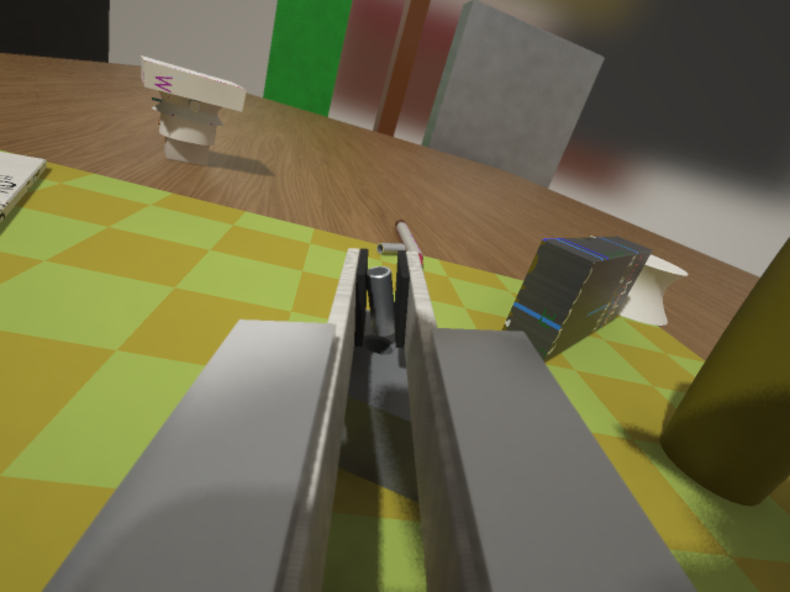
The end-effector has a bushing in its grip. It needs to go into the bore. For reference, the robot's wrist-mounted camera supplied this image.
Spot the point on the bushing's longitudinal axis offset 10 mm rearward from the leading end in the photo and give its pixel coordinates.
x=380, y=295
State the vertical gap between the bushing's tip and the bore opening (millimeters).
3.0
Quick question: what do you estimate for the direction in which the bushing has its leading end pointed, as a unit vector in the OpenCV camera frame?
[0.07, 0.88, 0.47]
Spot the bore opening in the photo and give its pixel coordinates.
x=378, y=344
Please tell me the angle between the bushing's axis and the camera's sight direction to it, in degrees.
57
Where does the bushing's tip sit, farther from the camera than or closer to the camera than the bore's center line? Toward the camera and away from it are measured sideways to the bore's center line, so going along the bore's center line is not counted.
Farther
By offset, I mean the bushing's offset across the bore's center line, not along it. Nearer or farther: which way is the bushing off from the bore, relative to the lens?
Farther
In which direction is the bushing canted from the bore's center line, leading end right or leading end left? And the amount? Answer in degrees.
20 degrees right
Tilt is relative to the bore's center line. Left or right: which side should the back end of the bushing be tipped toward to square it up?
Right
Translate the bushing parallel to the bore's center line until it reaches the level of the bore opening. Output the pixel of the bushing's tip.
x=381, y=339
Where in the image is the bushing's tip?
x=384, y=329
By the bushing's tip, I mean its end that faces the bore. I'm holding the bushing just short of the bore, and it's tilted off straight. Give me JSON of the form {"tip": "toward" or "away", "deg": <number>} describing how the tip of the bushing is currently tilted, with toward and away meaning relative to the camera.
{"tip": "away", "deg": 8}
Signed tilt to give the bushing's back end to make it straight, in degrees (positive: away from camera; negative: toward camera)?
+8°
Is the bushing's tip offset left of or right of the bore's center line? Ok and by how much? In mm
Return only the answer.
0.1 mm right
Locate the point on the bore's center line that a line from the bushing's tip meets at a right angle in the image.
x=382, y=334
